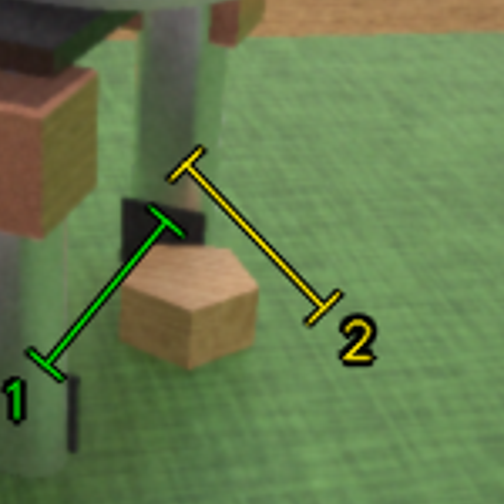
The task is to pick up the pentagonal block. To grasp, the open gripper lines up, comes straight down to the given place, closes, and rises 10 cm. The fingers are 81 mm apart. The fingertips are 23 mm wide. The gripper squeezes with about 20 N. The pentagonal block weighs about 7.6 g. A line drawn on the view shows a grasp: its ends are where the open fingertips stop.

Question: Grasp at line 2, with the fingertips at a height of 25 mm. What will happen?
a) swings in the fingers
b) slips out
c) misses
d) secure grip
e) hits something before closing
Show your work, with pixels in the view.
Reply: Open fingertips: [186, 164] and [323, 308]
Way in: clear.
Between the pads: nothing. They close 9 mm short of it.
Answer: c
